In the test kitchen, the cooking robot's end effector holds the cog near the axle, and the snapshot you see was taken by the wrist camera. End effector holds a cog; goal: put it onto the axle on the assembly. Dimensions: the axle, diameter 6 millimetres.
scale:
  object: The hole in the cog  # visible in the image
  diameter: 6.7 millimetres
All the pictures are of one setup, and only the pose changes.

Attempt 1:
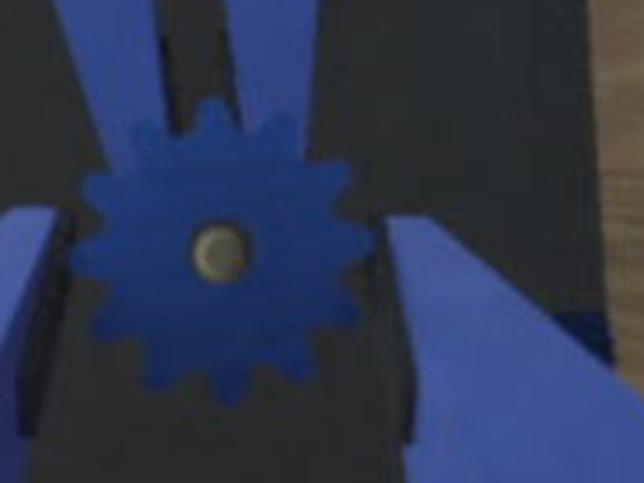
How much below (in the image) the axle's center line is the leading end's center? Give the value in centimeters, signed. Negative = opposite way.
0.00
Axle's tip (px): (220, 254)
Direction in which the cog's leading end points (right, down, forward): [-0.01, 0.12, 0.99]

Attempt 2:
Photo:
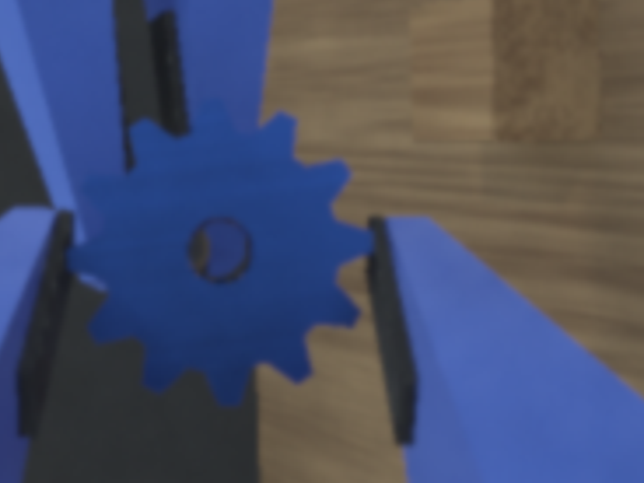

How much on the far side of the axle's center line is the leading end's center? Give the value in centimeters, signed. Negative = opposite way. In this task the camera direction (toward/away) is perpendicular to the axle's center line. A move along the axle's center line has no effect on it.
0.20
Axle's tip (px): (188, 248)
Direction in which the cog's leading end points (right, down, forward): [-0.01, 0.12, 0.99]

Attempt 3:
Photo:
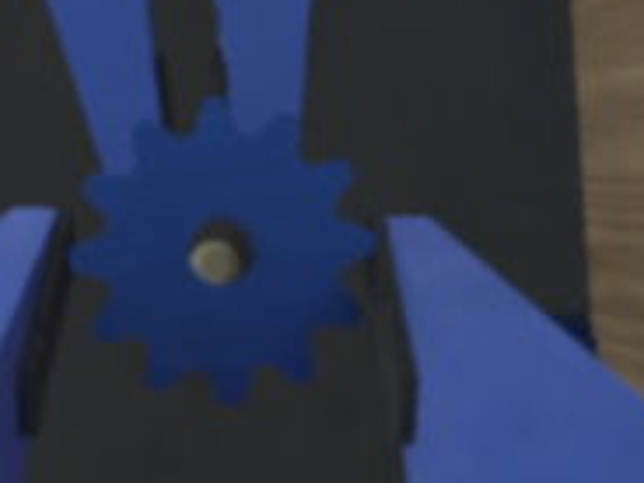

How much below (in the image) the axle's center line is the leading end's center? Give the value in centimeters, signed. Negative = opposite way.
-0.13
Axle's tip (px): (214, 265)
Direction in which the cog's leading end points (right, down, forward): [-0.06, 0.12, 0.99]

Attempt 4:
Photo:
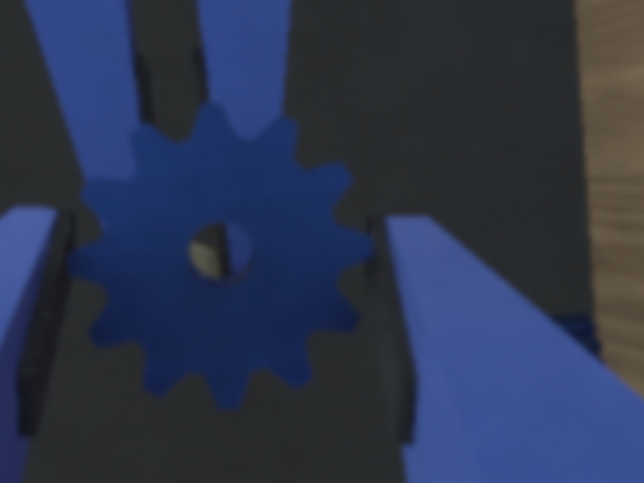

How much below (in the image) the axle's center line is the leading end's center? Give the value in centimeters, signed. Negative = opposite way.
-0.22
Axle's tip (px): (193, 268)
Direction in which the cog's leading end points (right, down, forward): [-0.01, 0.05, 1.00]

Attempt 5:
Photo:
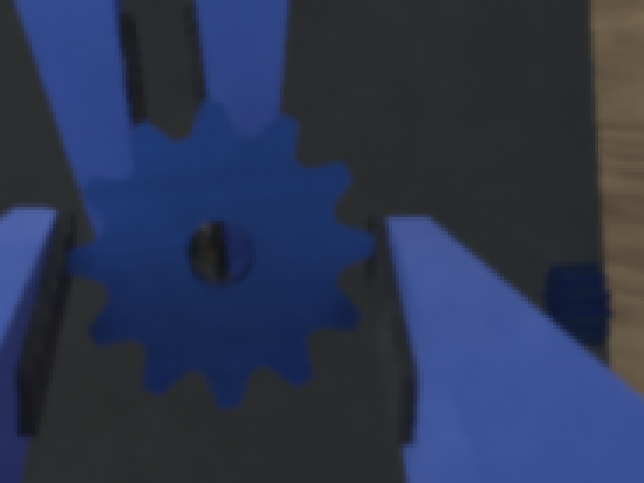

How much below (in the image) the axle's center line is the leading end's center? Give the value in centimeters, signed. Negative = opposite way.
0.00
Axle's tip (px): (184, 249)
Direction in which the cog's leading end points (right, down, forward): [-0.01, 0.08, 1.00]

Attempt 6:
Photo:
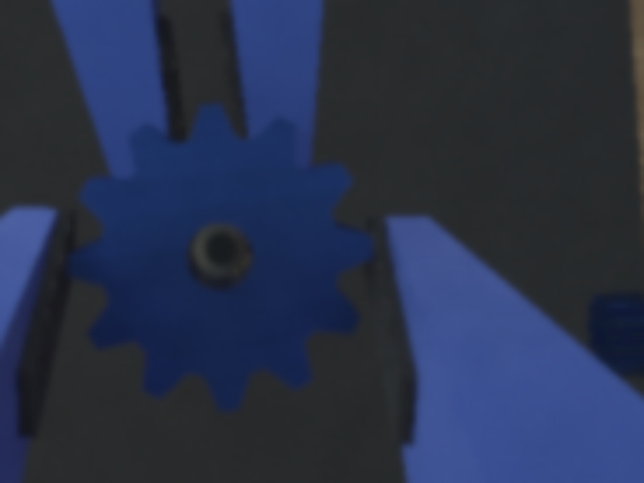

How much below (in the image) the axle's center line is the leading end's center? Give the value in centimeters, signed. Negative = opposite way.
-0.03
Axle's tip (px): (220, 248)
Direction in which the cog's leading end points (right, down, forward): [0.00, 0.03, 1.00]

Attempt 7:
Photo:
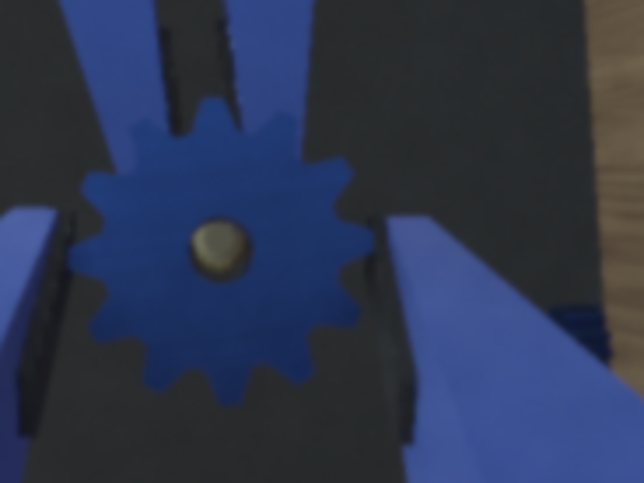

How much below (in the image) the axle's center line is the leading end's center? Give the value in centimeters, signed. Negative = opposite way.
0.21
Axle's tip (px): (219, 237)
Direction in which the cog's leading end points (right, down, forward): [-0.02, 0.13, 0.99]

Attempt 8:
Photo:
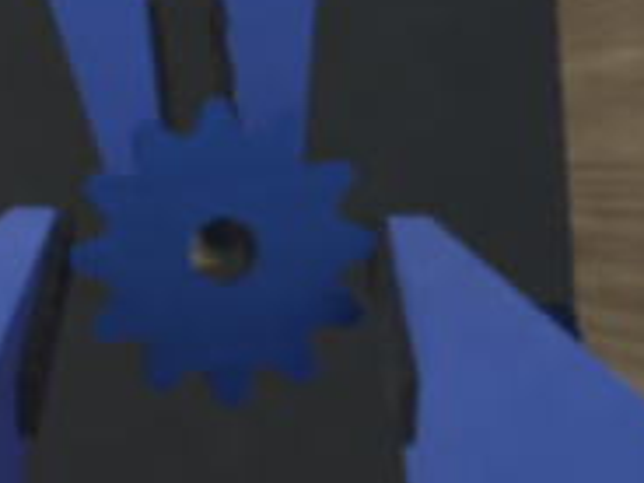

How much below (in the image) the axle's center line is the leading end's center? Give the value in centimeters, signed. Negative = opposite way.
0.22
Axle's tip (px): (215, 232)
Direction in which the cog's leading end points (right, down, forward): [-0.08, 0.12, 0.99]
